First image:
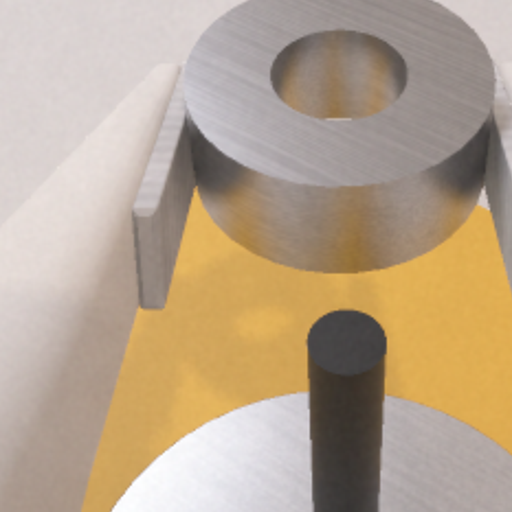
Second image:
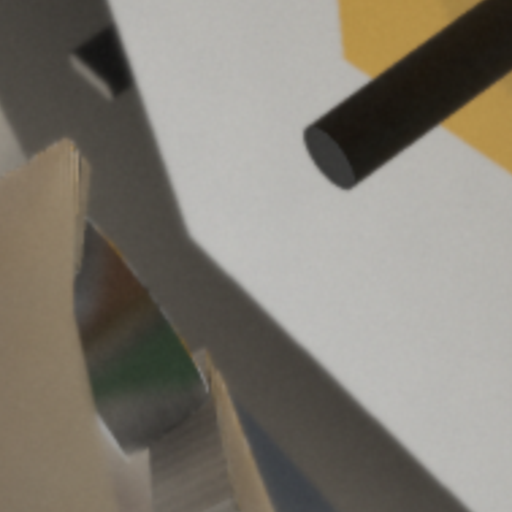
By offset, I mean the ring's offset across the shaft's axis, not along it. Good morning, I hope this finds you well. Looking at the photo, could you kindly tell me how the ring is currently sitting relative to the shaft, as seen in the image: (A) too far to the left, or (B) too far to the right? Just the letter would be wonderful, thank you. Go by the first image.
A
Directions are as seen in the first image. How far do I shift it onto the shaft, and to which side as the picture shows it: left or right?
0.9 mm to the right
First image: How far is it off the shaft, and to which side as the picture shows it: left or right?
0.9 mm to the left
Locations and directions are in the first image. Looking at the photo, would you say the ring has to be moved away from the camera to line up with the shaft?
No
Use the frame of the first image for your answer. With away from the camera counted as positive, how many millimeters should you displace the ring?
-0.9 mm
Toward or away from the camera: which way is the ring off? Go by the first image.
Away from the camera
